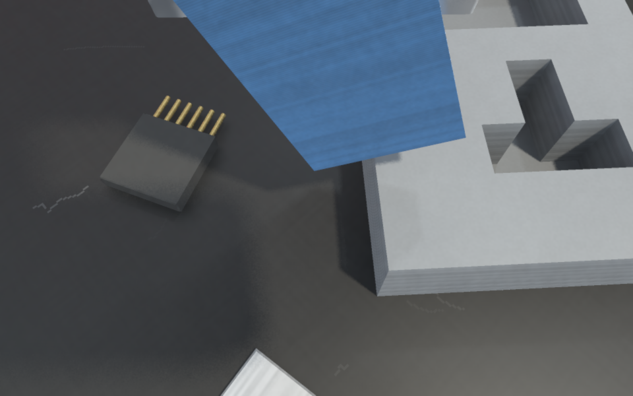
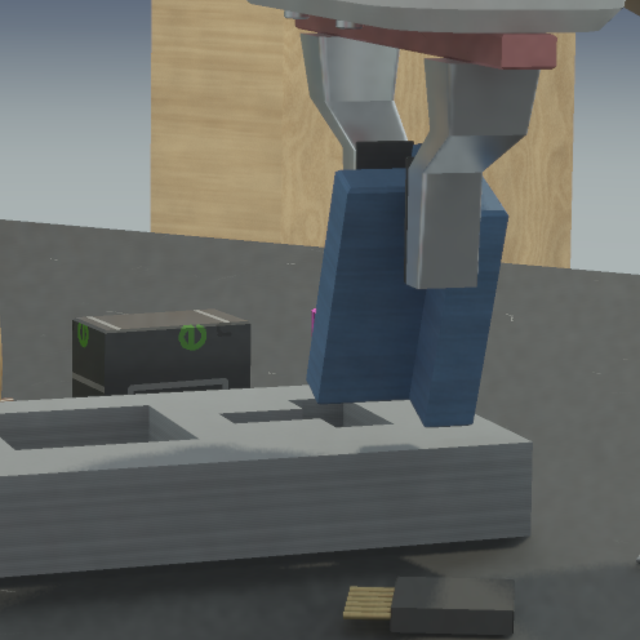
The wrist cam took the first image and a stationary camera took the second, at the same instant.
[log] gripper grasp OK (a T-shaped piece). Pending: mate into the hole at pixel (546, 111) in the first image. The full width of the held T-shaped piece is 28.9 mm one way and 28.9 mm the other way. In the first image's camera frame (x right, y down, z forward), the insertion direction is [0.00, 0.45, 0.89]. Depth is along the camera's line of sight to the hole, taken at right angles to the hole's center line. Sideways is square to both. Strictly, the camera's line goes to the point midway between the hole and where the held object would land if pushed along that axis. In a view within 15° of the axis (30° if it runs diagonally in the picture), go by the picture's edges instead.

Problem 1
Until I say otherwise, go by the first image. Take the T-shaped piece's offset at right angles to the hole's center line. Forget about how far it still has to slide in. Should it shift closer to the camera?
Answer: No
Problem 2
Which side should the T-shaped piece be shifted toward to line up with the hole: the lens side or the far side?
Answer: the far side
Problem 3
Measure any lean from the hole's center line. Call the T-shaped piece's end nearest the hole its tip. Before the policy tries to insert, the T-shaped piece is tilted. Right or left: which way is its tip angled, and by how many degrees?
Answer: Right, 19 degrees
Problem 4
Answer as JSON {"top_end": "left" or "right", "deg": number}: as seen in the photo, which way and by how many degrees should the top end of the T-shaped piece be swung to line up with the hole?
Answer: {"top_end": "right", "deg": 19}
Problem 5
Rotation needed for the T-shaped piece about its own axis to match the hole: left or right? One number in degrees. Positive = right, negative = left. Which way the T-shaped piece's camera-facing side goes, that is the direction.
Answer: 2
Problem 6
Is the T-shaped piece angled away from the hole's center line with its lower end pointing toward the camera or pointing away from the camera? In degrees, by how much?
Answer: Away, 11°
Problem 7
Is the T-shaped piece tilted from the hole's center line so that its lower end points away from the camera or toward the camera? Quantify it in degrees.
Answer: Away, 11°
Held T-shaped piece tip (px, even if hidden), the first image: x=381, y=96
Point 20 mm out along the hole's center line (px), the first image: x=593, y=46
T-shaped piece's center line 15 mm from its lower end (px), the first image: x=358, y=45
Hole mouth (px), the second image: x=297, y=414
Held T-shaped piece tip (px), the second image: x=381, y=391
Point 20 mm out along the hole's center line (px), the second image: x=299, y=320
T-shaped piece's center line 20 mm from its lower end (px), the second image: x=394, y=304
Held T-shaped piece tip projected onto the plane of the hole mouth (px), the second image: x=380, y=450
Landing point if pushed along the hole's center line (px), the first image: x=374, y=131
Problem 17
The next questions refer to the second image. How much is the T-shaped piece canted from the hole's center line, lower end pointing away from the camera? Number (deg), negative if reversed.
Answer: 21
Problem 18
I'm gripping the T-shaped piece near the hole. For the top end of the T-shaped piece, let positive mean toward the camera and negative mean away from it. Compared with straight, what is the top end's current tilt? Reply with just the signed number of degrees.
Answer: 21
